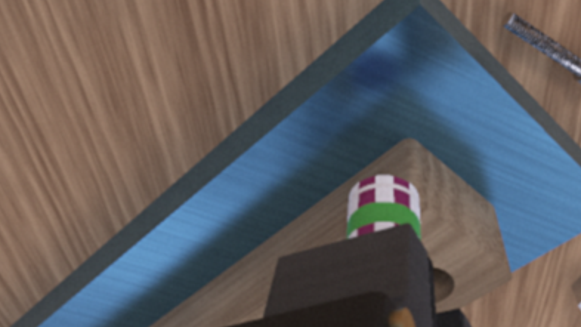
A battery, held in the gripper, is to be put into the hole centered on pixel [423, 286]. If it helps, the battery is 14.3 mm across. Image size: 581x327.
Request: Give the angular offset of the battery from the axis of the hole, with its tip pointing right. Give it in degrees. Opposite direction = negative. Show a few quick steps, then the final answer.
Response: Tip at [383, 198]
10 mm back along its center line: [383, 236]
If it were straight, that would be at [386, 234]
The difference has a component of 2.5 px left
At about 5.2 px/mm, that's 2.5 / 5.2 = 0.5 mm
Its back end leans asin(0.5 / 10) = 3° that way, so its tip points right
Final answer: 3

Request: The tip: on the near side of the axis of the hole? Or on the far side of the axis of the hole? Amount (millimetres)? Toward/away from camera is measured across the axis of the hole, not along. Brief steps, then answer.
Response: Tip at [383, 198], hole at [423, 286]
Gap along the axis ≈ 1.5 mm
Pushed straight in, it lands at [383, 193]
Its miss has a component of 96.3 px to the near side
Scale that way ≈ 3.02 px/mm
Offset = 96.3 / 3.02 = 31.9 mm
Final answer: Near side, 31.9 mm
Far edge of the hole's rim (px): [425, 305]
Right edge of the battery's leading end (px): [418, 196]
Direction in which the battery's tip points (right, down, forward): [0.00, -0.67, 0.74]
